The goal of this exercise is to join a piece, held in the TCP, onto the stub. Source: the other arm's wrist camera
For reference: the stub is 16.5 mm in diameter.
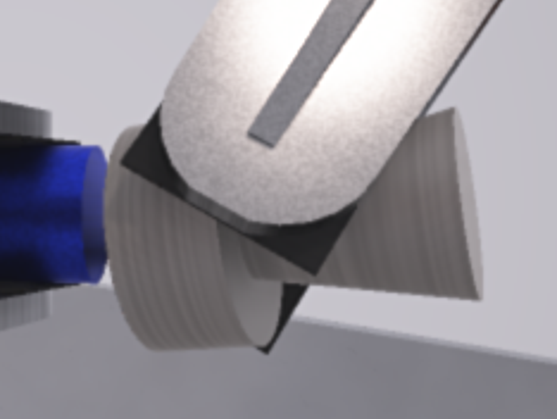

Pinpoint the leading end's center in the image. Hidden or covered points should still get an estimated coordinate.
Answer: [147, 237]
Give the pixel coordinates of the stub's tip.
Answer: [97, 214]
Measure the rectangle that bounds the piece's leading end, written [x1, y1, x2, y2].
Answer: [102, 126, 185, 352]
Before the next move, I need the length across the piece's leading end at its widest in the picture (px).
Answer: 227 px
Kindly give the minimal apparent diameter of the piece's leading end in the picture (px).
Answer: 79 px
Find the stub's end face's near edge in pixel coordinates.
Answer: [81, 213]
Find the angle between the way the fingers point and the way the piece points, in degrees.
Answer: 63.3°
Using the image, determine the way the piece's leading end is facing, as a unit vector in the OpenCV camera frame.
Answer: [-0.88, 0.12, 0.46]
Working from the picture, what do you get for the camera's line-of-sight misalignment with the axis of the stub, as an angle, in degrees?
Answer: 77.7°
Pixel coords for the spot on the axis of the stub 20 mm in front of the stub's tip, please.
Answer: [271, 216]
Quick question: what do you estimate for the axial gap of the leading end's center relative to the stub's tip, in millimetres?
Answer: 6.0 mm
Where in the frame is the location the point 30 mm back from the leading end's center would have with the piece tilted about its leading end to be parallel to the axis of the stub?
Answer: [424, 242]
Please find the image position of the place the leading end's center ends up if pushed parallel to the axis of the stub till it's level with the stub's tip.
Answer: [96, 237]
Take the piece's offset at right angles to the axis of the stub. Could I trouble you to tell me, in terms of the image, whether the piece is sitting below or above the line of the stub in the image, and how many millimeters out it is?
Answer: Below, 2.7 mm
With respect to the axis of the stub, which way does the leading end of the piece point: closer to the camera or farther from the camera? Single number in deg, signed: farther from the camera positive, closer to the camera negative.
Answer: +10.5
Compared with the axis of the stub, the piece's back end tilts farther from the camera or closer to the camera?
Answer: closer
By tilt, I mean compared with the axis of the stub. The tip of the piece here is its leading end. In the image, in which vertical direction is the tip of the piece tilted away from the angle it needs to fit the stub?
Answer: Down
